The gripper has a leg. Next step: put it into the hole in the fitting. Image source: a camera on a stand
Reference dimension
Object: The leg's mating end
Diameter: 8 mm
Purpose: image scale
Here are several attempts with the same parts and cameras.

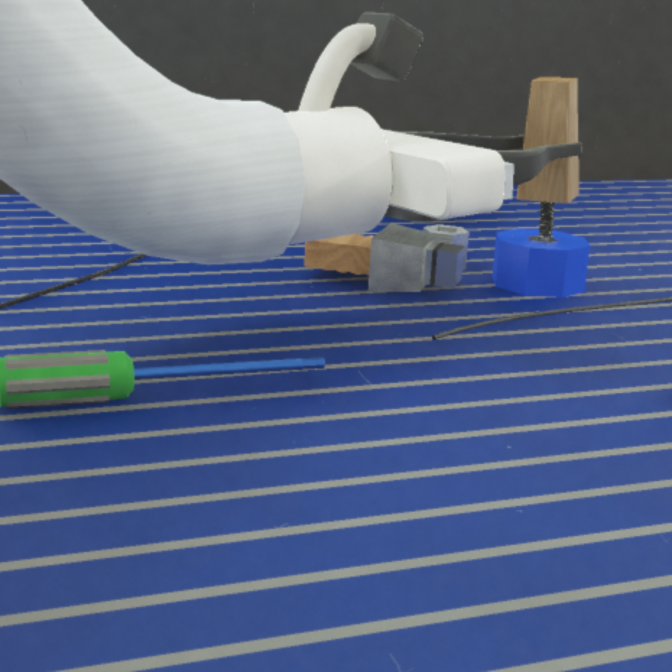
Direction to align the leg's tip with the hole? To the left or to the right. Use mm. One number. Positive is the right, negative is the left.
-2

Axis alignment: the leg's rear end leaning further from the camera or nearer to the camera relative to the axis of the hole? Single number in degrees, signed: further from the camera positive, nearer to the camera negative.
-1.3

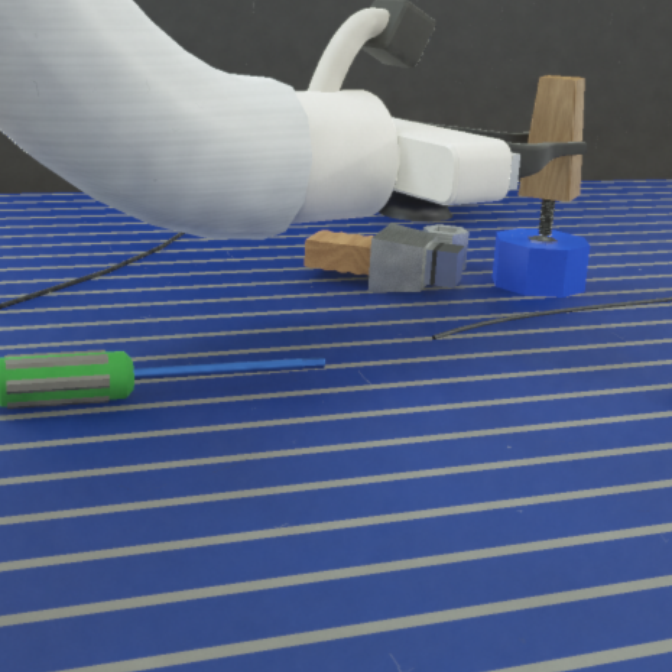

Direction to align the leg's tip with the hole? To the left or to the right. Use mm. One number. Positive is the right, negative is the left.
-1

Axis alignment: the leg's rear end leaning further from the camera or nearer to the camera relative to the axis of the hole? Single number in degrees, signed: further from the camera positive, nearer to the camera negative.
0.0

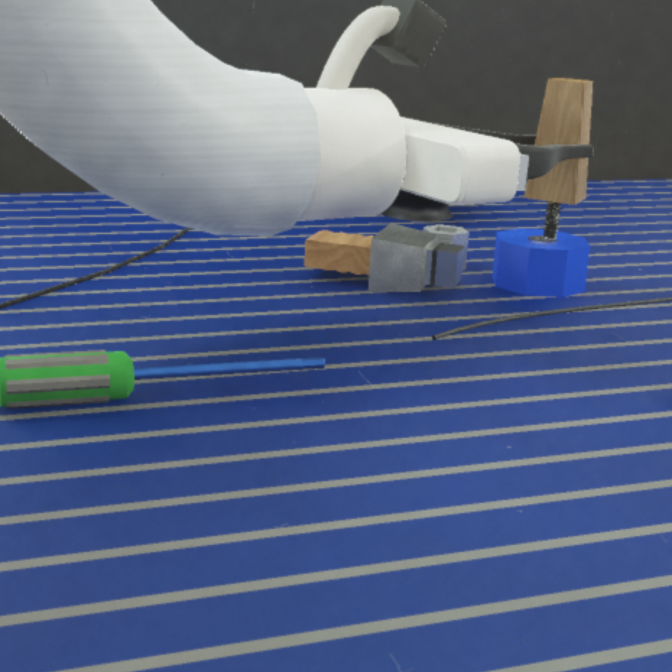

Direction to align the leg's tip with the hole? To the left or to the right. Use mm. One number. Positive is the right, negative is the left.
-4

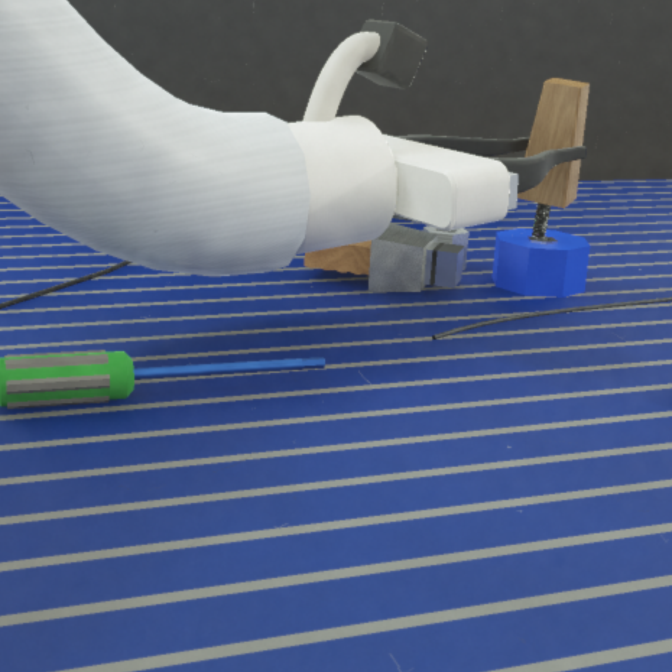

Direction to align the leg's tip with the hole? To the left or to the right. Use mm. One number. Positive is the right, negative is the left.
2

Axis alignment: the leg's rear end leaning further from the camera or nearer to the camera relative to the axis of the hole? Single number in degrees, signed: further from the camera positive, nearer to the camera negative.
-3.9

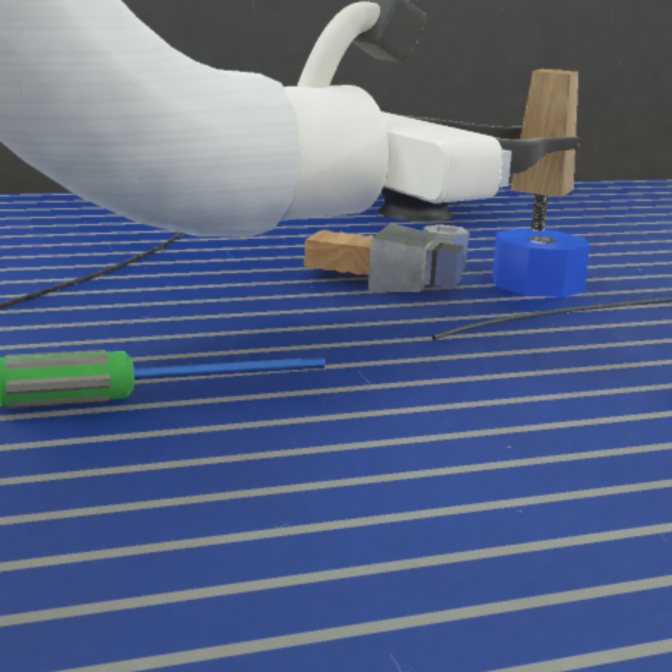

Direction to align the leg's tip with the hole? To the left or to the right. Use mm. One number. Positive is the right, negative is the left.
3

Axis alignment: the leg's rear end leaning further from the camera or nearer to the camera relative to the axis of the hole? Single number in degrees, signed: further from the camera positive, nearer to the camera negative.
-0.9

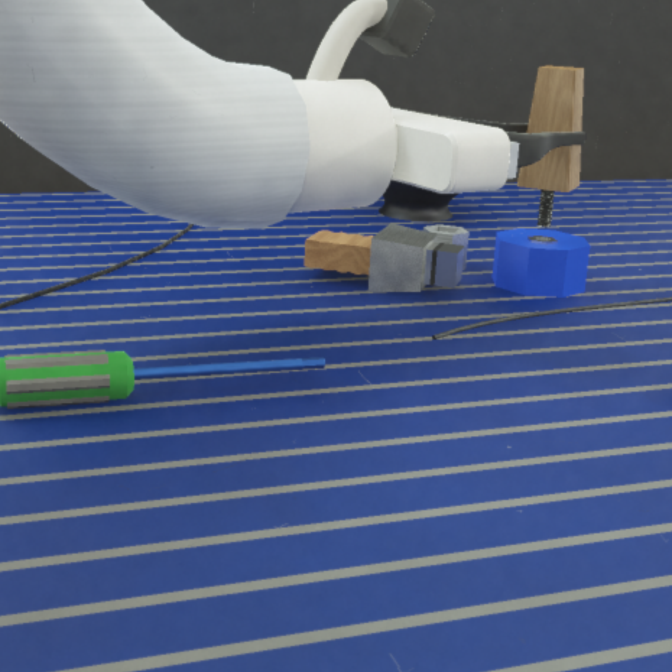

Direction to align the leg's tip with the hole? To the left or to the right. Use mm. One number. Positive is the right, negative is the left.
0

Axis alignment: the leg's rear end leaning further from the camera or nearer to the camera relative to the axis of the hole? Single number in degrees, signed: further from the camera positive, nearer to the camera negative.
0.0

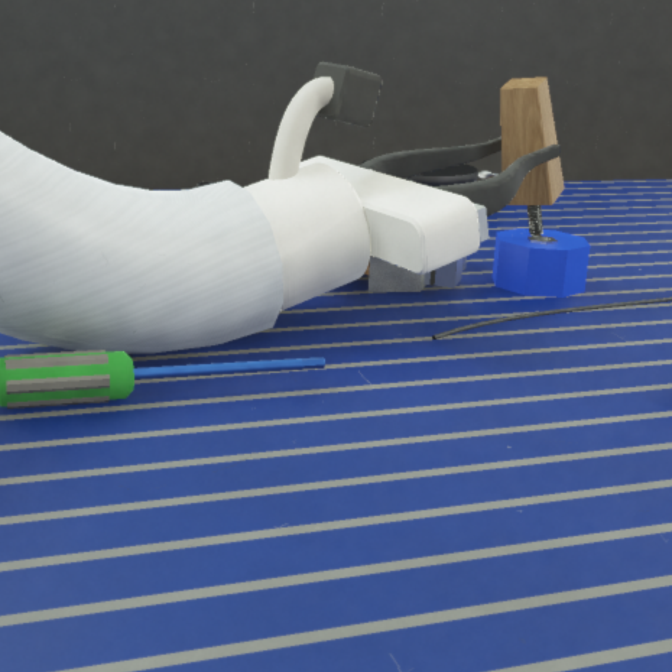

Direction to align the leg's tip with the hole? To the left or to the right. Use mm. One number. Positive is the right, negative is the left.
4

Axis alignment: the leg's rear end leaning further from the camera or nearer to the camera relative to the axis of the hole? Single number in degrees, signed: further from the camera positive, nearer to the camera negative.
-10.3

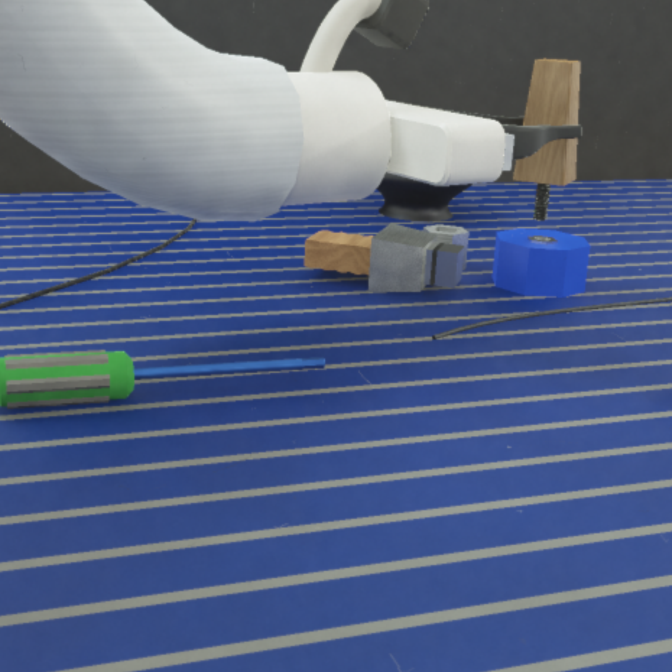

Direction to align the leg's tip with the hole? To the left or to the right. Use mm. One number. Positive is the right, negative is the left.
3

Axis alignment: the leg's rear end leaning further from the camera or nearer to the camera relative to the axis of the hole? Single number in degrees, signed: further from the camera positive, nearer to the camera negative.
0.2
